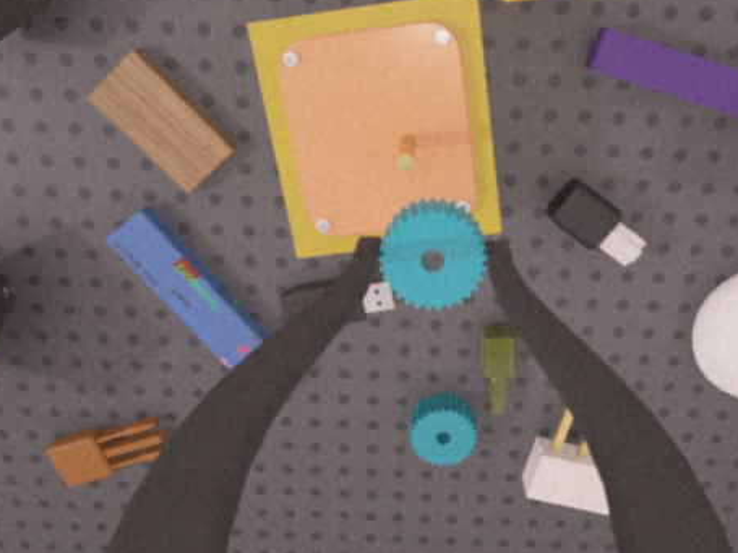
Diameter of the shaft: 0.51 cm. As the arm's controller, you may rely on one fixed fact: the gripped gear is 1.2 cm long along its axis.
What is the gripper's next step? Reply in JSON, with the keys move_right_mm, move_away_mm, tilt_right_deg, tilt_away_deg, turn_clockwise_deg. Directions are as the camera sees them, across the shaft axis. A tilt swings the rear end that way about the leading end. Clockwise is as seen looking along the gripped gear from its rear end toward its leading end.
{"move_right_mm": -8.2, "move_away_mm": -21.3, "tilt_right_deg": 2, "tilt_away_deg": 1, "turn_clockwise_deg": 0}
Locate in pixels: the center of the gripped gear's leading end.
(433, 244)
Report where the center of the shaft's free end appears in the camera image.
(405, 163)
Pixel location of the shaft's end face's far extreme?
(405, 171)
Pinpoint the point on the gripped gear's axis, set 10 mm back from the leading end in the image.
(432, 257)
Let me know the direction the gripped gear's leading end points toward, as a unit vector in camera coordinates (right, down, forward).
[0.03, -0.31, 0.95]
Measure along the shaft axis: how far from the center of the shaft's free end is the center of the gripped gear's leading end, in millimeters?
Unclear from nearly end-on: roughly 0 to 13 mm. A side view would help.
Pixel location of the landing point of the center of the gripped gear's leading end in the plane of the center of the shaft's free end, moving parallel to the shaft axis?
(432, 235)
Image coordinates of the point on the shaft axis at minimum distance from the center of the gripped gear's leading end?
(404, 169)
